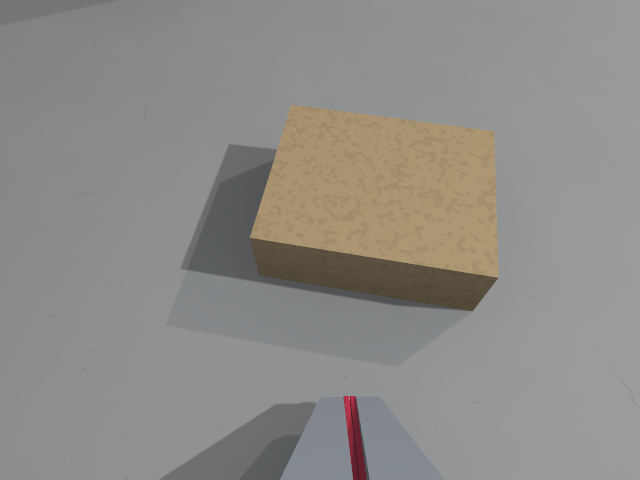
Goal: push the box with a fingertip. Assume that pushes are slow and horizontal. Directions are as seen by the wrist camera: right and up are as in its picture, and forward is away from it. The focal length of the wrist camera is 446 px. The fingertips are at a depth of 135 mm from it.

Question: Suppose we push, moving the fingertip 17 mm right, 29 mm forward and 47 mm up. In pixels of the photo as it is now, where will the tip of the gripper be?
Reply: (390, 247)

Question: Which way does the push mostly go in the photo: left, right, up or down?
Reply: up

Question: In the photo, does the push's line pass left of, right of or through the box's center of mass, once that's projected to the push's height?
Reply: Right of it

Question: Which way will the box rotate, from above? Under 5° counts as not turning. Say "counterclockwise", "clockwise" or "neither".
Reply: counterclockwise
